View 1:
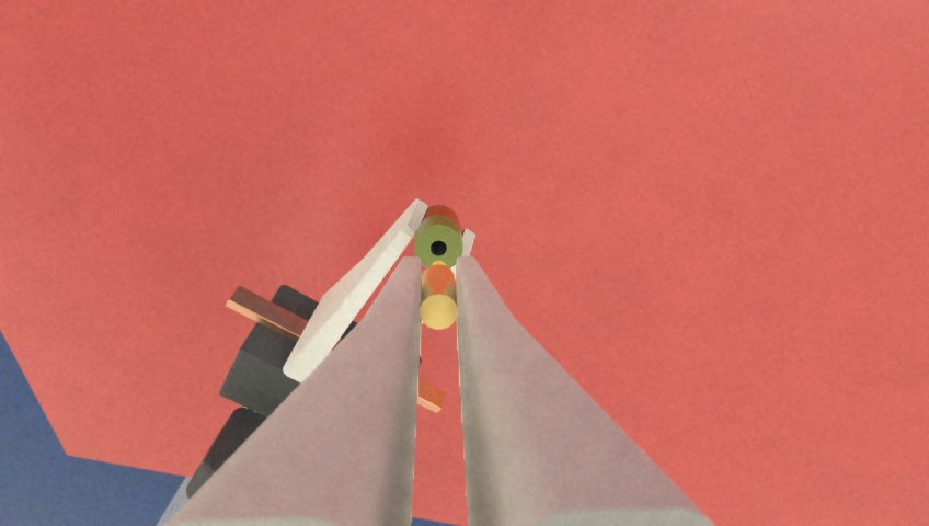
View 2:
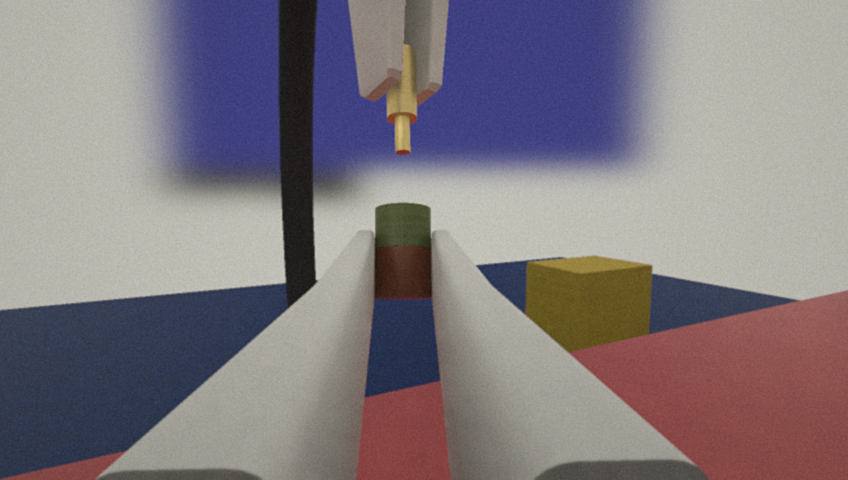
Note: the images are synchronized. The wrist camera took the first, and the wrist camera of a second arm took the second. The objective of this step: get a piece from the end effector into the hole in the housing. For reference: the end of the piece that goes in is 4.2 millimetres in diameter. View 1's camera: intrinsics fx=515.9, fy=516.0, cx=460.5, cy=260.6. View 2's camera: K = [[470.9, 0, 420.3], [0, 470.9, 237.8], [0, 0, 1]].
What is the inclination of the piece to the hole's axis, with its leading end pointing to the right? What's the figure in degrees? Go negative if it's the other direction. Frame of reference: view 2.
1
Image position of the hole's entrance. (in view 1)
[438, 248]
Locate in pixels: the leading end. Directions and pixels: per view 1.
[438, 267]
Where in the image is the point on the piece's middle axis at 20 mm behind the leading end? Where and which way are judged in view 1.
[438, 293]
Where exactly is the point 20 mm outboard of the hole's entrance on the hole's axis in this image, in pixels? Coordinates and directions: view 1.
[438, 272]
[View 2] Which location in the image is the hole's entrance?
[402, 209]
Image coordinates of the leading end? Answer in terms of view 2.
[402, 152]
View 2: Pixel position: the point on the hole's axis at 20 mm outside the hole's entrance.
[402, 139]
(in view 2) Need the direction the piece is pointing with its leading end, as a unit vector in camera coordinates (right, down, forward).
[0.03, 0.98, -0.21]
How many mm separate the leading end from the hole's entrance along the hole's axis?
16.2 mm
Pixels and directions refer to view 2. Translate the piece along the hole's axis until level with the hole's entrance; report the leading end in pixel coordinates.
[403, 209]
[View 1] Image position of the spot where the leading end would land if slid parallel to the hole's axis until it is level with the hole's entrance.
[438, 248]
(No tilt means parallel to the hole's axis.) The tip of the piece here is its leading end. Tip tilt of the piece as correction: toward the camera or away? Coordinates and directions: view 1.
As correction, the tip should be tilted 2° toward the camera.
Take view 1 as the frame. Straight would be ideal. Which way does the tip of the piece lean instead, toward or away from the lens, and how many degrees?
Away from the lens, 2°
